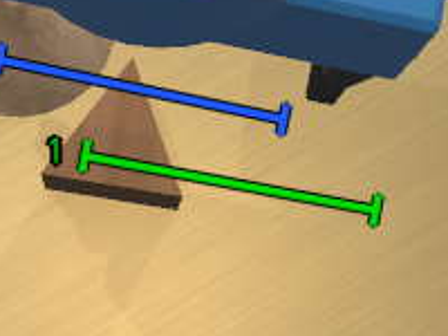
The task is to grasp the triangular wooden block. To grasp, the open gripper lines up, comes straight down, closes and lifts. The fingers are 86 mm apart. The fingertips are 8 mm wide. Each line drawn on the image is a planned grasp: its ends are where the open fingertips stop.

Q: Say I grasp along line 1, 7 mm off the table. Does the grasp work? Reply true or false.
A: false
